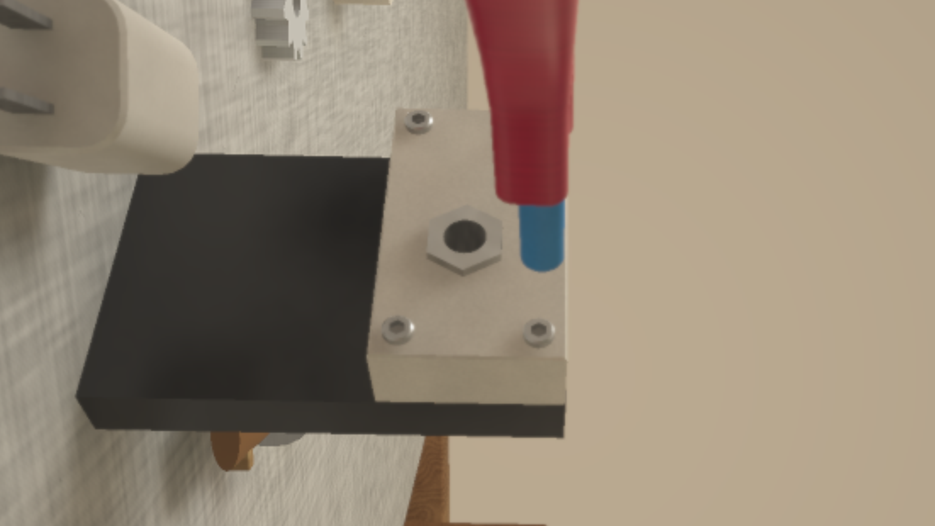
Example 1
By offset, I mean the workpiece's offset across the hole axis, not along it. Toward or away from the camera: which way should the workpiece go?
Away from the camera

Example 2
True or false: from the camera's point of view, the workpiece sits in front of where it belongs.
True

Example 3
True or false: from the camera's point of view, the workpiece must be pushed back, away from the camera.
True

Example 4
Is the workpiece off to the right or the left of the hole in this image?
The right

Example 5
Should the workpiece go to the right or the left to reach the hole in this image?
The left
